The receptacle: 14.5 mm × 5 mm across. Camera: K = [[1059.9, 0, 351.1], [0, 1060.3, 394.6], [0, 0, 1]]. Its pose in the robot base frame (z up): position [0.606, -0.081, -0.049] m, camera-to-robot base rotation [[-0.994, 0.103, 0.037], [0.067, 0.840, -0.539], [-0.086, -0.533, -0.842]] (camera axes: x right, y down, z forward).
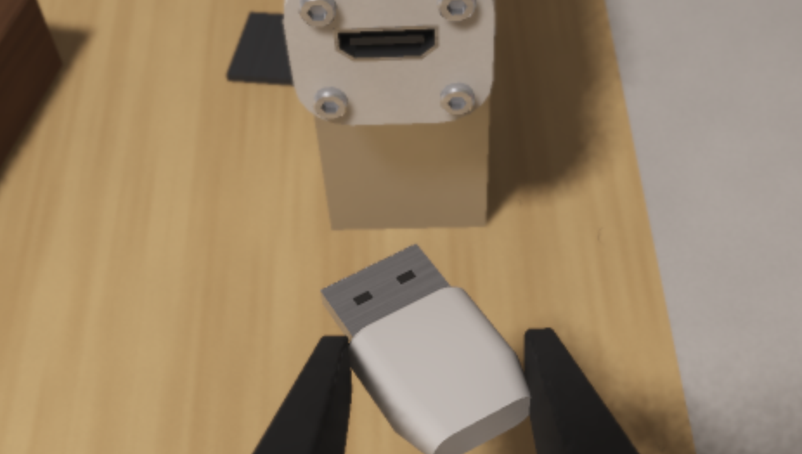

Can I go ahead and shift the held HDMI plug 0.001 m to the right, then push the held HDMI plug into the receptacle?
No. Swing the held HDMI plug's back end 32° to the left and 4° away from the viewer, pivoting on its leading end. Then make that move, and guide it straight in.
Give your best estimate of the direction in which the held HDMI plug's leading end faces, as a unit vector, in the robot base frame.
[0.42, -0.91, -0.01]
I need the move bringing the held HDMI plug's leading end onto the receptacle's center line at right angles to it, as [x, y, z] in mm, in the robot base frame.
[-0.9, 0.1, -0.4]
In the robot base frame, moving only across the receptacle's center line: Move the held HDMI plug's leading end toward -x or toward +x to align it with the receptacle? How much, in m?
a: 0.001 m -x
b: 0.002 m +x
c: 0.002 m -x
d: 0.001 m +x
a
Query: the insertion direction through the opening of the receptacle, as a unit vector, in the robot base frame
[-0.12, -0.99, 0.00]
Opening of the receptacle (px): x=386, y=43
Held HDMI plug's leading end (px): x=369, y=276
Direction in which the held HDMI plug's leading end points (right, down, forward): [-0.48, -0.71, 0.51]
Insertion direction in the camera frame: [0.05, -0.85, 0.53]
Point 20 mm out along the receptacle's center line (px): x=382, y=139
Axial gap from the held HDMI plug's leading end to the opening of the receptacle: 0.045 m
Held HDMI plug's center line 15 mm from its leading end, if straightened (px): x=364, y=374
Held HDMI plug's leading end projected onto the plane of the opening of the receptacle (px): x=380, y=42
